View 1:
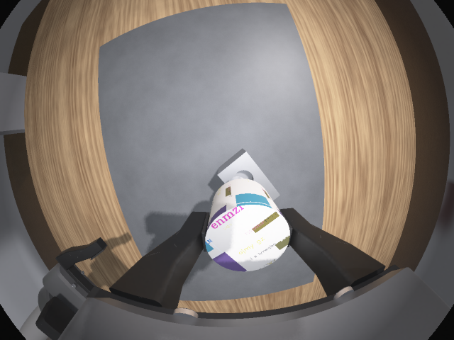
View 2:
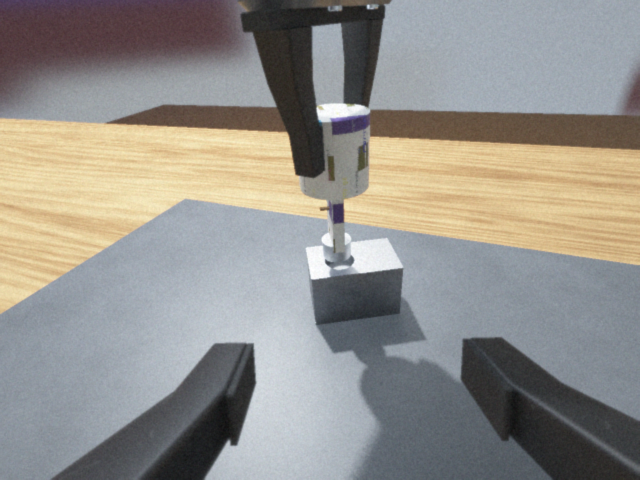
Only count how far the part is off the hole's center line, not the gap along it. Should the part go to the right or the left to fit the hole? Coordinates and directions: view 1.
It should go to the right.
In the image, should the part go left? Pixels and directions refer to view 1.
No
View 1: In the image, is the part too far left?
Yes
